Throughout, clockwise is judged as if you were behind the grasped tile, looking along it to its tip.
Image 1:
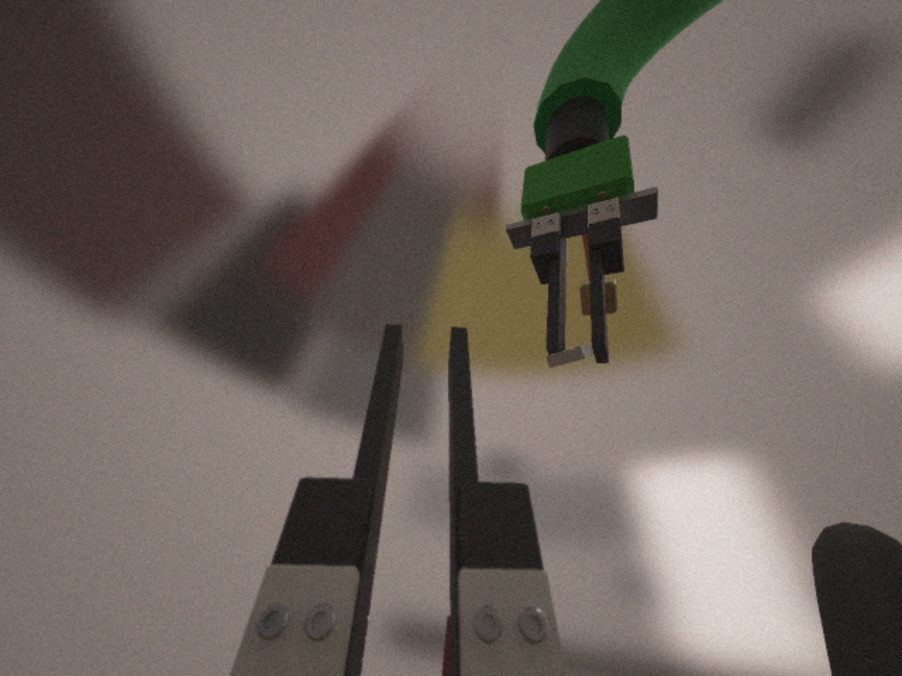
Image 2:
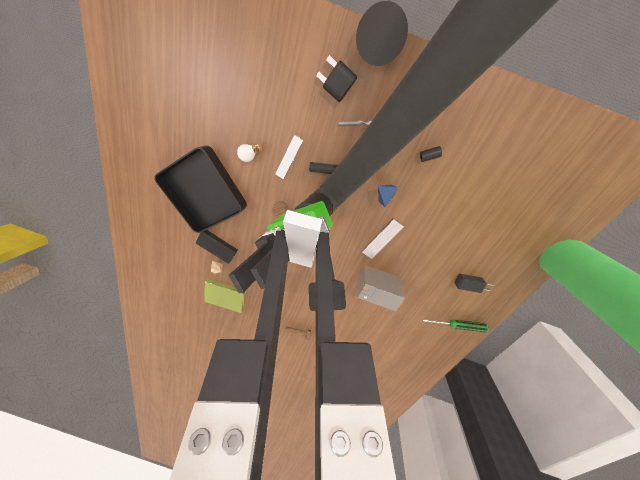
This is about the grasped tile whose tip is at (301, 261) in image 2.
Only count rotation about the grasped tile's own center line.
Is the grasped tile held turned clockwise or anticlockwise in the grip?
clockwise
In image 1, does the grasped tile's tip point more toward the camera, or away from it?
toward
